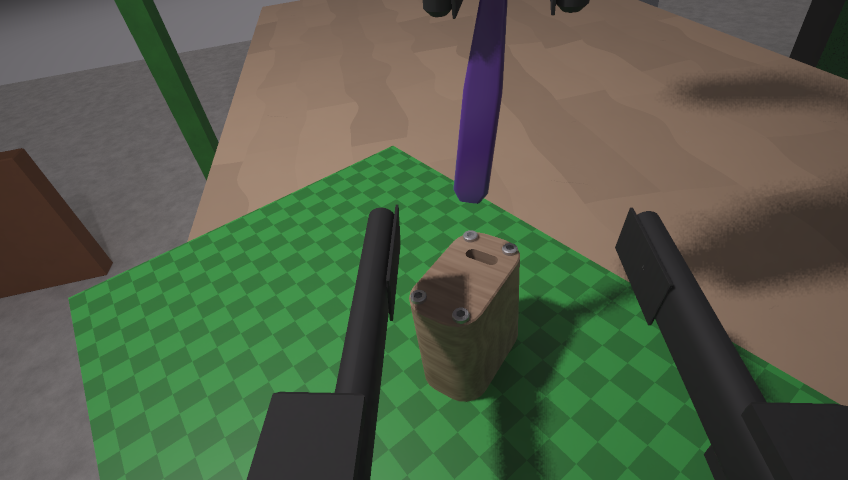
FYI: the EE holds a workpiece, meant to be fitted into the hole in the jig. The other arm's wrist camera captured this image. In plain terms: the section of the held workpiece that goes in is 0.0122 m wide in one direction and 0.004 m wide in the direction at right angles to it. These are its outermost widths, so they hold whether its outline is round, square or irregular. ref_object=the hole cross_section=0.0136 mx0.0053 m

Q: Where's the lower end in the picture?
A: (469, 201)
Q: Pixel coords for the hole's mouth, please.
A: (481, 256)
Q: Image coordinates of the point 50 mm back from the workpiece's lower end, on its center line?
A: (487, 49)
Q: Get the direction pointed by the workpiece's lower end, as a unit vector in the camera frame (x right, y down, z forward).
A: [-0.06, 0.87, 0.49]
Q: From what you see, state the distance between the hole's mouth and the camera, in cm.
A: 17.6 cm
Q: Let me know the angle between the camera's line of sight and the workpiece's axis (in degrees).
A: 66 degrees
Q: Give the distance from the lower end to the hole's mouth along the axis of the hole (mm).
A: 26.6 mm
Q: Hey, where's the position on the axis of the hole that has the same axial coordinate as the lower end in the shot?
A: (479, 201)
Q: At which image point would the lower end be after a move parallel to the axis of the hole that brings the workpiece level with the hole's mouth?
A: (473, 256)
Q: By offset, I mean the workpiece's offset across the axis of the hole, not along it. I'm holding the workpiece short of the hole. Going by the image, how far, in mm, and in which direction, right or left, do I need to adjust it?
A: 3.3 mm, right
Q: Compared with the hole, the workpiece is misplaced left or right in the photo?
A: Left
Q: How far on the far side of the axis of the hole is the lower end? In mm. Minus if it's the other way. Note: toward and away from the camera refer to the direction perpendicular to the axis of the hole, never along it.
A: 0.6
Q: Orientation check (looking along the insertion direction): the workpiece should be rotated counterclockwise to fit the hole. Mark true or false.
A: False
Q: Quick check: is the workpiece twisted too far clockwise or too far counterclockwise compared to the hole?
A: counterclockwise
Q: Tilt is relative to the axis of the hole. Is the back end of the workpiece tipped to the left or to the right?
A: right
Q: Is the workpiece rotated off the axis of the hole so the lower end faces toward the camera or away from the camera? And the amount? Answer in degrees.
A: Toward, 11 degrees
